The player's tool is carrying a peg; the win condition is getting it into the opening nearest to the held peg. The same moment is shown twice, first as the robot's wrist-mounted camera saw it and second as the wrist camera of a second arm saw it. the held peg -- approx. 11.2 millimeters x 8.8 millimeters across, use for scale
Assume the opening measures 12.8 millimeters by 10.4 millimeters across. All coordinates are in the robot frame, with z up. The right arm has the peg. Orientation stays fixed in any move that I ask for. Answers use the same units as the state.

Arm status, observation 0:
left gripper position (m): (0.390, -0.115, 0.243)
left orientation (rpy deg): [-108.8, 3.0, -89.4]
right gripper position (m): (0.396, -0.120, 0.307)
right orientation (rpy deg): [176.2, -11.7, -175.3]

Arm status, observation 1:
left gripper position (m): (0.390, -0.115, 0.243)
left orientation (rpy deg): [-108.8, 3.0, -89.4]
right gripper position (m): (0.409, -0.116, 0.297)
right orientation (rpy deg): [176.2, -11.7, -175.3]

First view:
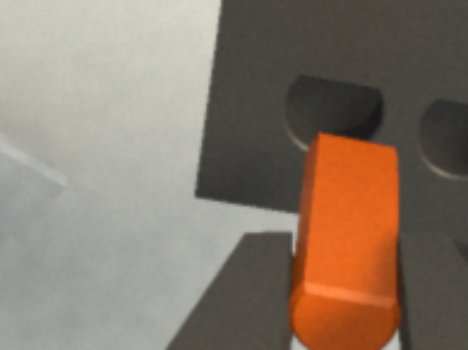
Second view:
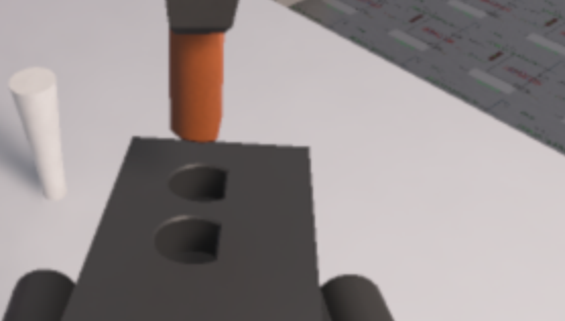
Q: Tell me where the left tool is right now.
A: (0.390, -0.115, 0.243)
